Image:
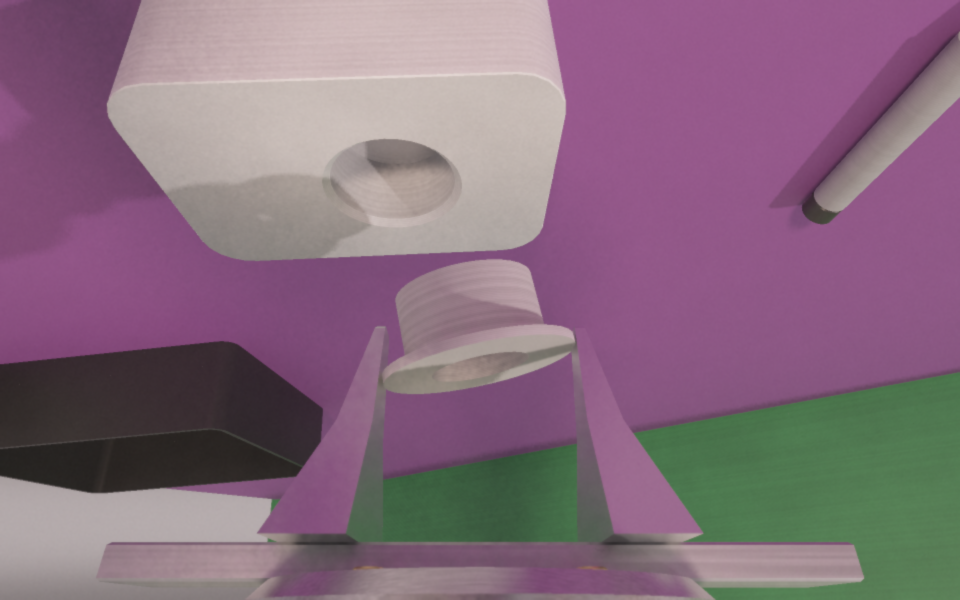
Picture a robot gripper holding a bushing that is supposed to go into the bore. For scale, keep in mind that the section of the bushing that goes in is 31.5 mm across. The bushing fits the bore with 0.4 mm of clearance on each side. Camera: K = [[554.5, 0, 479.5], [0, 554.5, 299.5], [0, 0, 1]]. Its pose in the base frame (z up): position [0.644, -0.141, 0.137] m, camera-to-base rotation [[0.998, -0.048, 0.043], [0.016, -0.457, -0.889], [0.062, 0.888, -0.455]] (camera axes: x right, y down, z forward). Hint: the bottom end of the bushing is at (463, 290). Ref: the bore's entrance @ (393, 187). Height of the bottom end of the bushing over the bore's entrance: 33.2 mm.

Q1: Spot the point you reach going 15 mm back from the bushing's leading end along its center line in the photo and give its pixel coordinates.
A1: (477, 352)

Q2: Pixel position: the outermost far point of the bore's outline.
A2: (397, 223)

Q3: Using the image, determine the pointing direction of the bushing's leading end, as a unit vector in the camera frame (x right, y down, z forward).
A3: [-0.21, -0.92, 0.33]

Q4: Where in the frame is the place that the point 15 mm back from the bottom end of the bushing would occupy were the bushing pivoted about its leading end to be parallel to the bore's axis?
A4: (467, 350)

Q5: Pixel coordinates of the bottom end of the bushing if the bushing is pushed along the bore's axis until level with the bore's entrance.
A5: (457, 176)

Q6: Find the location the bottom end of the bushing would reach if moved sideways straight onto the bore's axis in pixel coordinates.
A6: (392, 300)

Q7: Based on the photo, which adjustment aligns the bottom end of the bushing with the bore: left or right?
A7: Left

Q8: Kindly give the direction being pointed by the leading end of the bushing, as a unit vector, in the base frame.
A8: [-0.15, 0.13, -0.98]

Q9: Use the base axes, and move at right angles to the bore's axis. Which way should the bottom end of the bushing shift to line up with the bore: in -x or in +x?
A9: -x

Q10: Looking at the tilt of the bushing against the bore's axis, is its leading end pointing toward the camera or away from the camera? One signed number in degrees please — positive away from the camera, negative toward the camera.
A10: -7

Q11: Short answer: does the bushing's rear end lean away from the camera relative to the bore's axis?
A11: Yes

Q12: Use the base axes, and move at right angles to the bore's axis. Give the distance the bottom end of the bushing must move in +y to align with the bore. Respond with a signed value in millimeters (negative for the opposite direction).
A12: -3.7

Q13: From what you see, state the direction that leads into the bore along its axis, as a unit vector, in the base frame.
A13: [0.00, 0.00, -1.00]

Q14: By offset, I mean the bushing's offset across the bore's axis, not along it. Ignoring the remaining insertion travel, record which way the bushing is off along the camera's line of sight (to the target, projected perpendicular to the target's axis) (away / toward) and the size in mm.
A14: Toward, 4.6 mm

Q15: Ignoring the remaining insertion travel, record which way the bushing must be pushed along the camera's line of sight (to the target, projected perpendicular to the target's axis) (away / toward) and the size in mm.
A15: Away, 4.6 mm
